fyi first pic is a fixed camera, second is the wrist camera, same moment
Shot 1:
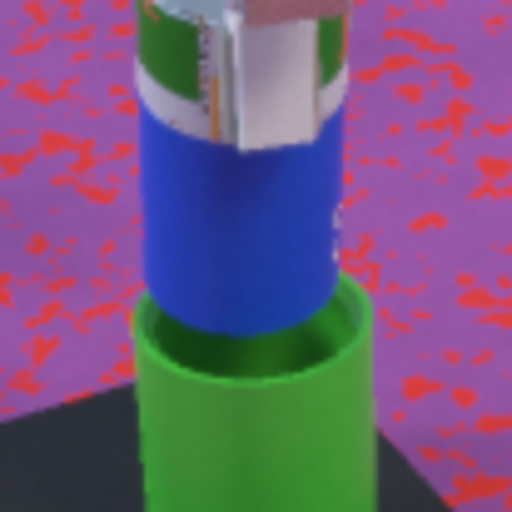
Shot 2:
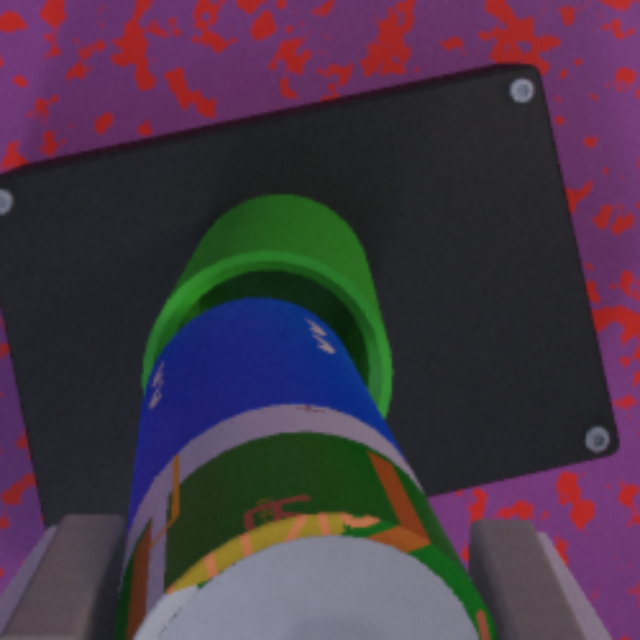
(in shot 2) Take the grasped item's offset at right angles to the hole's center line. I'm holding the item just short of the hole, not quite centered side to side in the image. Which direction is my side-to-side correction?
Rightward.
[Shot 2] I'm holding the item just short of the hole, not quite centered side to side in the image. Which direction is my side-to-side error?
Leftward.
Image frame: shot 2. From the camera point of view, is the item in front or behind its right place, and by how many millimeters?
Behind, 1.5 mm
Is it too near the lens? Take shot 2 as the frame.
No
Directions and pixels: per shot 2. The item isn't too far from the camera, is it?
Yes, it is.
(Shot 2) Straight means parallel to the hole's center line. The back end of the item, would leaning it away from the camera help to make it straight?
Yes
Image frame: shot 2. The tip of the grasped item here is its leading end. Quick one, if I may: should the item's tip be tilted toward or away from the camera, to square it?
Toward
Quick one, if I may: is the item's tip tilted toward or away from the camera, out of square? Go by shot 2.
Away
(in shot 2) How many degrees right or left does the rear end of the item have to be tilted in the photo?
9° left.
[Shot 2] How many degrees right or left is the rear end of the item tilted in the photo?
9° right.
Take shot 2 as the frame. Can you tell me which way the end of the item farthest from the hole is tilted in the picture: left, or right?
Right
